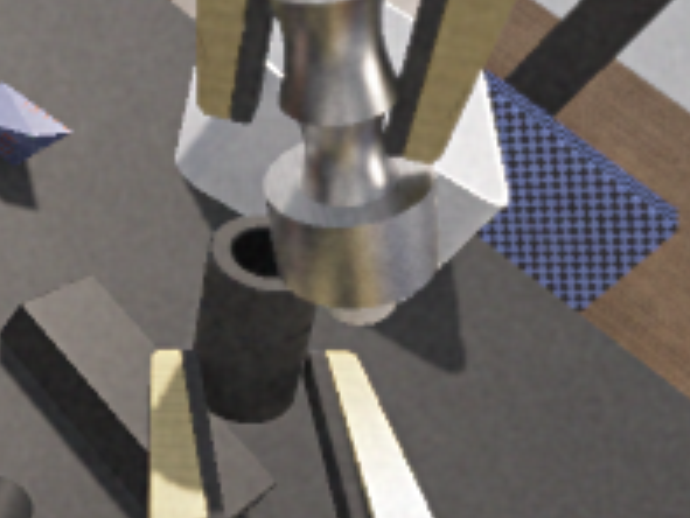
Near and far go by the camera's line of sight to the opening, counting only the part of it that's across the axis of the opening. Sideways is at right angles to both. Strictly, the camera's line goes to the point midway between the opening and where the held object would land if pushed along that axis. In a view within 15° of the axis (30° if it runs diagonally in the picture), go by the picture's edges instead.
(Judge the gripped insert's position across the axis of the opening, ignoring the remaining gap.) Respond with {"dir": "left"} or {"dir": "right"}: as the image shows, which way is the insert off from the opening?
{"dir": "right"}
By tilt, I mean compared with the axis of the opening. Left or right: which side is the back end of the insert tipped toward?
Left
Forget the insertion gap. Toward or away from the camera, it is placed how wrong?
Too much toward the camera
